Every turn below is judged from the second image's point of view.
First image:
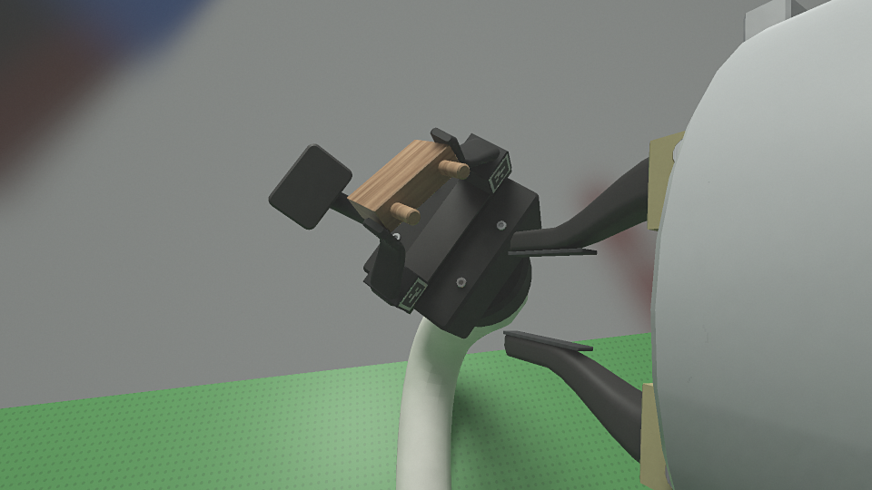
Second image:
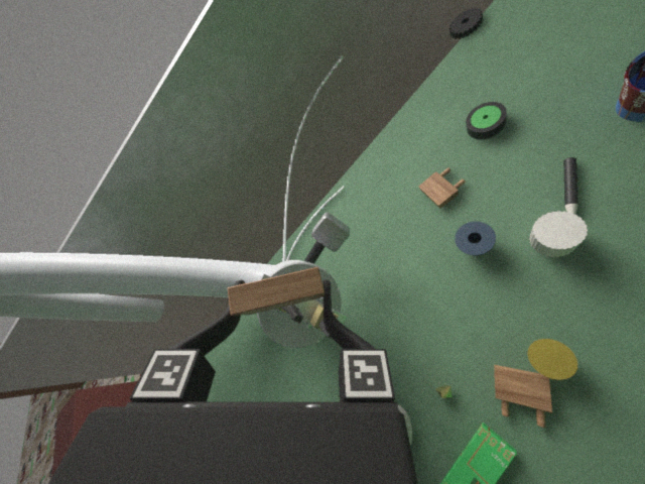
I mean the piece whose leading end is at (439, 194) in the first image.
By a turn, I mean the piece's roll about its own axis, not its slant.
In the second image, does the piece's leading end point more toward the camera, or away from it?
away
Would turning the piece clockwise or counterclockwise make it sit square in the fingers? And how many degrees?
13 degrees clockwise
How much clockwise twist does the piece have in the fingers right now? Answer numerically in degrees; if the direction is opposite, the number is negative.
-13
